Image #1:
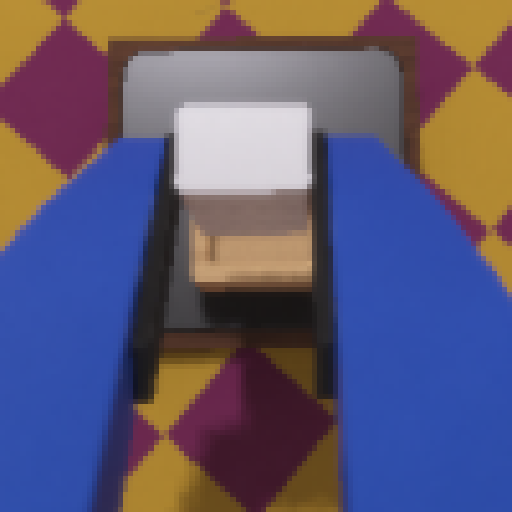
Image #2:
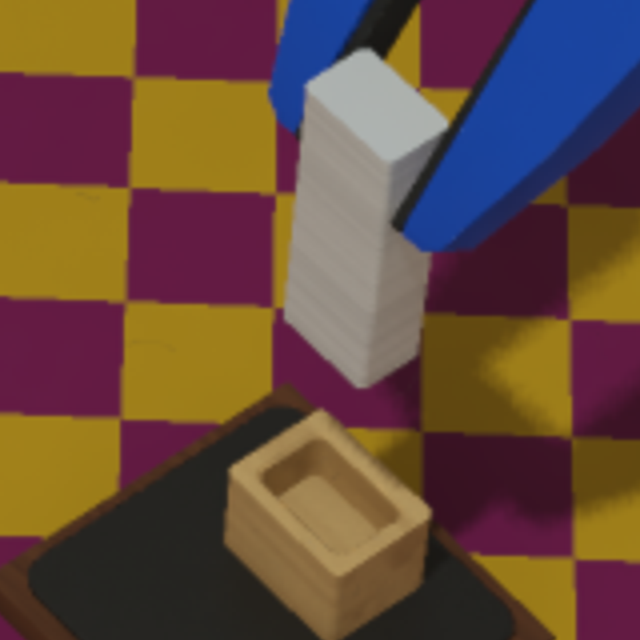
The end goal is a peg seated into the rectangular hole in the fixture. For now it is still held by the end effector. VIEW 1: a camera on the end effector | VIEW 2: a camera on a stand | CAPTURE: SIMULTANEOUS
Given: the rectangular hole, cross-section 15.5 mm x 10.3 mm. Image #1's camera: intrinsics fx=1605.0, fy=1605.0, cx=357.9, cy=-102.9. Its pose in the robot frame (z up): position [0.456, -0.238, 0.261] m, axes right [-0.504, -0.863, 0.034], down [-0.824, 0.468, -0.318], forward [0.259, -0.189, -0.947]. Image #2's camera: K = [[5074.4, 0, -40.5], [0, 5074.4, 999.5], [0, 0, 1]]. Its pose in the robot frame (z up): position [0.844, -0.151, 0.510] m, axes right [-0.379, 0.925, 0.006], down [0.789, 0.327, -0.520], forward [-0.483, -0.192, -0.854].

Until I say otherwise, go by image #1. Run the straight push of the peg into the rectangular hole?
Yes. It's lined up and straight, so slide it straight in.
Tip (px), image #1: (253, 198)
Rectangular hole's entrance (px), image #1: (261, 227)
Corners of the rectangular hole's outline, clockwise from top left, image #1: (209, 193), (313, 191), (314, 262), (208, 264)
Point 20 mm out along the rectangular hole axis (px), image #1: (258, 209)
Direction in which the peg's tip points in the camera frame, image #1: [-0.03, 0.32, 0.95]
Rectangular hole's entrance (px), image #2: (330, 492)
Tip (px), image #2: (350, 333)
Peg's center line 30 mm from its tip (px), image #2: (370, 160)
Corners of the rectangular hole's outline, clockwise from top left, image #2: (255, 473), (320, 430), (405, 511), (340, 554)
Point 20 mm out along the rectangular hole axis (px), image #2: (342, 388)
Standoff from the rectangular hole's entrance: 30 mm
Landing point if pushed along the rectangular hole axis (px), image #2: (332, 493)
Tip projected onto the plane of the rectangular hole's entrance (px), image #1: (259, 228)
